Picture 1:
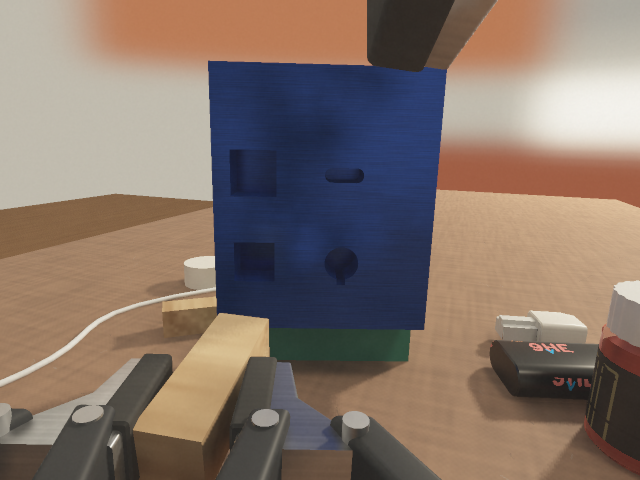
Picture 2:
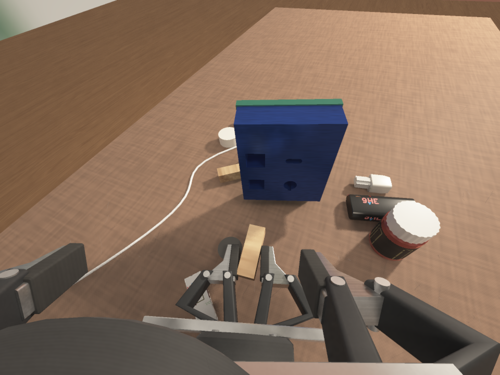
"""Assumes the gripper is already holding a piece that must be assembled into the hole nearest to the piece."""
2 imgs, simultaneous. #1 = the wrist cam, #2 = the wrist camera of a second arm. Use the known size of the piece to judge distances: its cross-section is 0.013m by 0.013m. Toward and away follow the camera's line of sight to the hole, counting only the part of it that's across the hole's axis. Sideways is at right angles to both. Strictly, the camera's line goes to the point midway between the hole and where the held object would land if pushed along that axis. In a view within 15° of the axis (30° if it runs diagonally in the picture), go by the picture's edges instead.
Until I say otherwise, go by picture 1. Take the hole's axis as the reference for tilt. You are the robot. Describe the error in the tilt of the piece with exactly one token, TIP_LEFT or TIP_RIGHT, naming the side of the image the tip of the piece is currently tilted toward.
TIP_RIGHT
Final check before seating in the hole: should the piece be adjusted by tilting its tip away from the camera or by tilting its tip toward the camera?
It should be adjusted by tilting its tip 11° away from the camera.
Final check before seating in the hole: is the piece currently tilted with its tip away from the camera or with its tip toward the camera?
It is tilted with its tip 11° toward the camera.
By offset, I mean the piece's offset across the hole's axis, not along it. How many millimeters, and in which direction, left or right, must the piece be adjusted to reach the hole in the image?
5.6 mm, left
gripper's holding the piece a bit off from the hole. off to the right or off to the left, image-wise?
to the right
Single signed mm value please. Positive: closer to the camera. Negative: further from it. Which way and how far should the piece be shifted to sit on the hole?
7.2
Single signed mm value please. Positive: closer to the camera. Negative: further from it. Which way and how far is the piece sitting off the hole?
-7.2
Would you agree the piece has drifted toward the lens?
No
